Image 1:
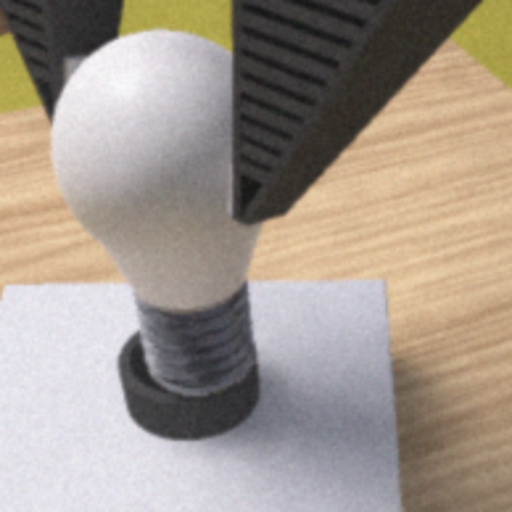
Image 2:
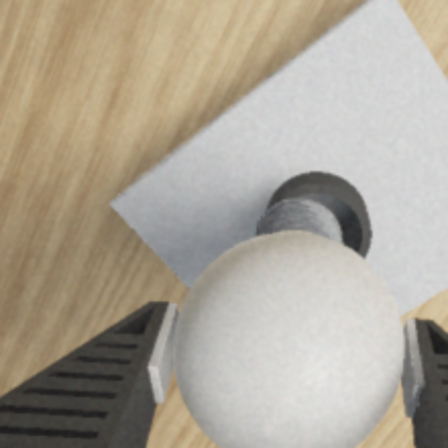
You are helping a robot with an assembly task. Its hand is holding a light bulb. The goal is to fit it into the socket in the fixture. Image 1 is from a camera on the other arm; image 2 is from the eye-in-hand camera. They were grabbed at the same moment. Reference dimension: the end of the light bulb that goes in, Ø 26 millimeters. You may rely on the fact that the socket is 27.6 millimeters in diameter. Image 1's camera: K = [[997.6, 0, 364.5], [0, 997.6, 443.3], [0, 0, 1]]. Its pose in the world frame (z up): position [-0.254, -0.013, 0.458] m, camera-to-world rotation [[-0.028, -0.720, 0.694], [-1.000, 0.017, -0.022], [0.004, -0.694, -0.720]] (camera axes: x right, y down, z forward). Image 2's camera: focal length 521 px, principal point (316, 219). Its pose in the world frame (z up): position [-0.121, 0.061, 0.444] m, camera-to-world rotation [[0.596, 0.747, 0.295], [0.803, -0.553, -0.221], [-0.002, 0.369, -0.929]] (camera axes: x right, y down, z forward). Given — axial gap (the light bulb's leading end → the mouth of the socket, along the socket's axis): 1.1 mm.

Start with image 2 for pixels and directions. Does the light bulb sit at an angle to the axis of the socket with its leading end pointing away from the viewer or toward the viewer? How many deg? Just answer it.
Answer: 0 degrees
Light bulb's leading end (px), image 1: (201, 361)
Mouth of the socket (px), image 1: (187, 355)
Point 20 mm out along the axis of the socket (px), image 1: (176, 288)
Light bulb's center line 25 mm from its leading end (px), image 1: (188, 275)
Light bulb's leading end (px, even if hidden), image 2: (298, 236)
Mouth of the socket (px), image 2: (316, 236)
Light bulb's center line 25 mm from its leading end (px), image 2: (295, 275)
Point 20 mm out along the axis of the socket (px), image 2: (316, 266)
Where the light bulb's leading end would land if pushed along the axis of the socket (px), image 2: (299, 234)
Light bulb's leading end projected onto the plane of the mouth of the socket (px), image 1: (202, 364)
